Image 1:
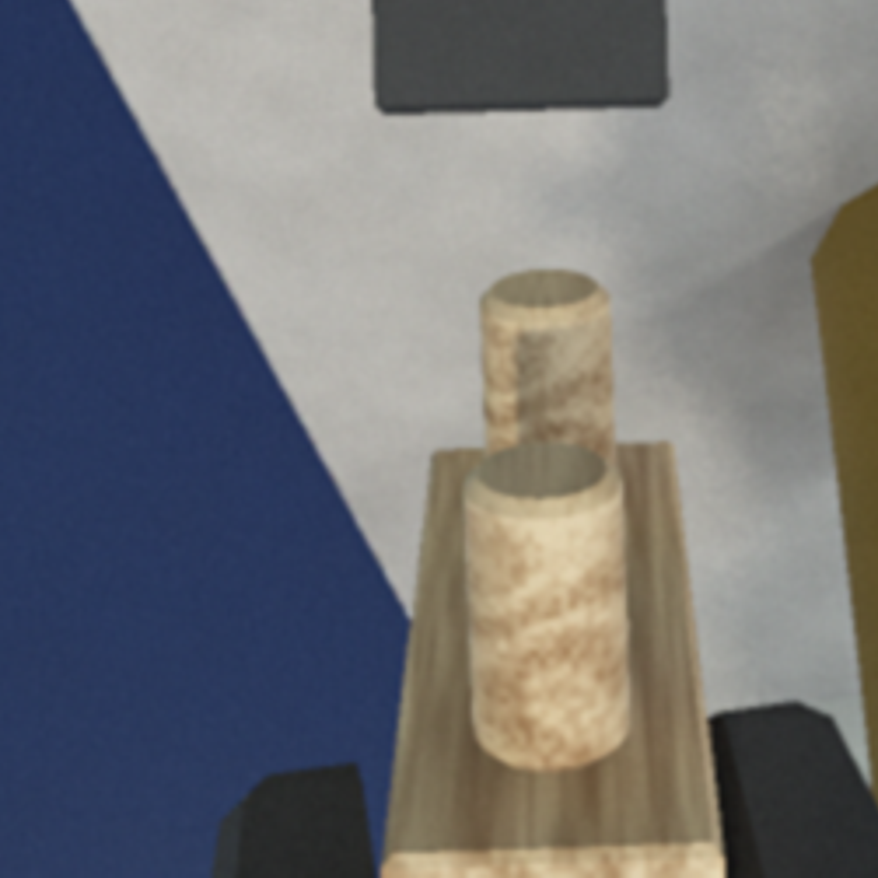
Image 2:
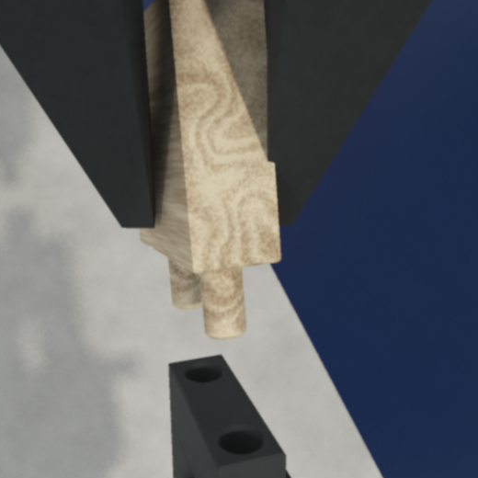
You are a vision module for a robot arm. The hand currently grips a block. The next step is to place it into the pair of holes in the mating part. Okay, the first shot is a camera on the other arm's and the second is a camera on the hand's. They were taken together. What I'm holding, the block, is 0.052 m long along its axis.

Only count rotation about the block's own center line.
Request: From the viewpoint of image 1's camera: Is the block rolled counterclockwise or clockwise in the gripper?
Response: clockwise

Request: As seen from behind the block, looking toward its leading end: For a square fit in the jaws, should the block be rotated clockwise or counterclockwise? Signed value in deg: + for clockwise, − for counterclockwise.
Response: 17

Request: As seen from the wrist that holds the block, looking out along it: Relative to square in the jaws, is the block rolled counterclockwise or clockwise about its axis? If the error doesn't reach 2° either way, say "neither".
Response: counterclockwise

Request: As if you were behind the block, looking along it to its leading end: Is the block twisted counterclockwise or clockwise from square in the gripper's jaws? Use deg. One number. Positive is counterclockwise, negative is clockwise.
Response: 17
